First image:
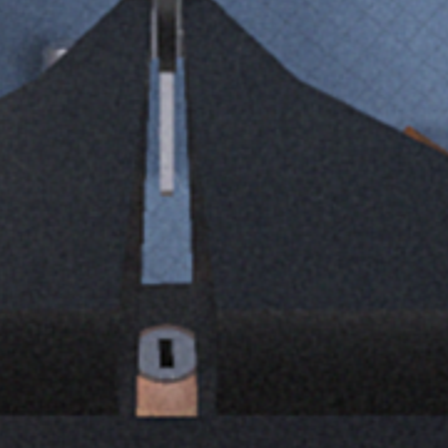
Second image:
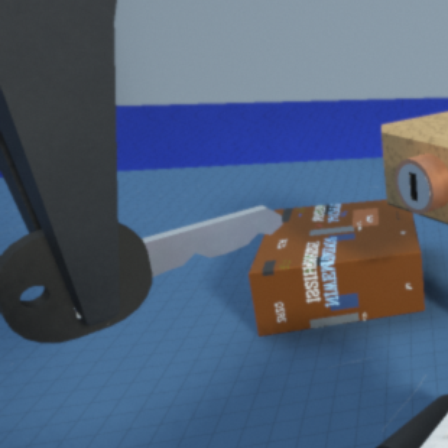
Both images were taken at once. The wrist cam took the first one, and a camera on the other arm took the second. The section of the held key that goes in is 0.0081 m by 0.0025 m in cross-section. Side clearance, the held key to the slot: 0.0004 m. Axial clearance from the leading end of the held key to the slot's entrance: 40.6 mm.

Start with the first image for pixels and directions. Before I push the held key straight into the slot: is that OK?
Not yet. Turn the held key 2° counterclockwise, as seen from its back end. Move the held key 2.8 mm away from the camera. Then push it straight in.
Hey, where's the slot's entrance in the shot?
(166, 353)
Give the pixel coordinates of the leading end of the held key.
(166, 192)
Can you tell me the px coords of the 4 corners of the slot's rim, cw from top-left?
(158, 338), (172, 338), (174, 368), (159, 368)
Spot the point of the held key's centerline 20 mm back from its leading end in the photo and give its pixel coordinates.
(166, 101)
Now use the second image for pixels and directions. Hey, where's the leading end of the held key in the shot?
(279, 218)
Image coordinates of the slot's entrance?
(413, 186)
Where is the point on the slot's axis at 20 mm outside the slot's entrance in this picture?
(354, 205)
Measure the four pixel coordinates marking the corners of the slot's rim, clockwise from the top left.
(409, 171), (416, 173), (418, 201), (411, 199)
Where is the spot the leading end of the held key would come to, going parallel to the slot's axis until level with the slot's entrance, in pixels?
(413, 178)
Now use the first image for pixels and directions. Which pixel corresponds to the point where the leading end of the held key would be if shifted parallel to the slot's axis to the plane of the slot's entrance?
(166, 362)
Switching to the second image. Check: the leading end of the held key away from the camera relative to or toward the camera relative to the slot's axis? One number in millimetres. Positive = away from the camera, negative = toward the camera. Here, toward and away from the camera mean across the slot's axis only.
-1.1
